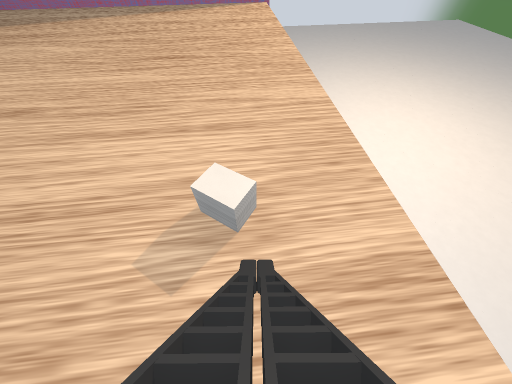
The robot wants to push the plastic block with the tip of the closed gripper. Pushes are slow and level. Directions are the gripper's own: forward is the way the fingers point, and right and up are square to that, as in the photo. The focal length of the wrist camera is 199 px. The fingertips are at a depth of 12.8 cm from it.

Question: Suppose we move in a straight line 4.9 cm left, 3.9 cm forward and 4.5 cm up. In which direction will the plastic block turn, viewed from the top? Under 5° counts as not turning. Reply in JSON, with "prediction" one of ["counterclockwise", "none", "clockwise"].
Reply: {"prediction": "clockwise"}

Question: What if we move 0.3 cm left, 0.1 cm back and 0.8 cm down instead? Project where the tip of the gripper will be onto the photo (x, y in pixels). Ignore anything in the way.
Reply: [251, 280]

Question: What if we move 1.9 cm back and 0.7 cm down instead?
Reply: [257, 294]

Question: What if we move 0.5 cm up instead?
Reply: [256, 259]

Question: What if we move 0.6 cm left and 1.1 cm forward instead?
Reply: [248, 260]
